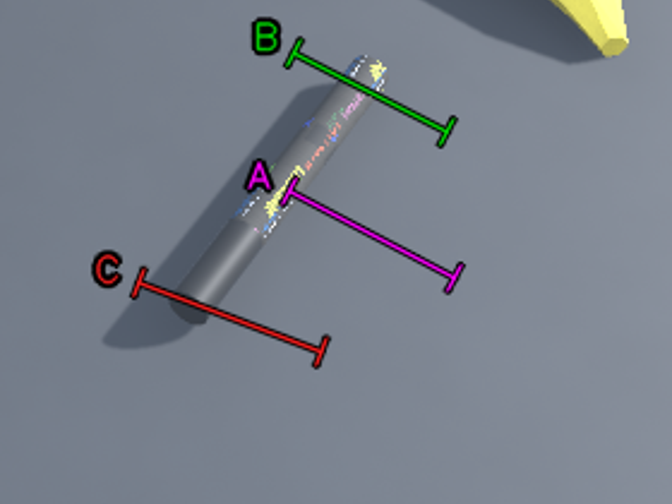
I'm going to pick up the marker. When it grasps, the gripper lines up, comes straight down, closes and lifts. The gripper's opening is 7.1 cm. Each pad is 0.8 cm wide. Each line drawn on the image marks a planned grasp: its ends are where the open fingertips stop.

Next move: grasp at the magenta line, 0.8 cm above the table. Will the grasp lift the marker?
No
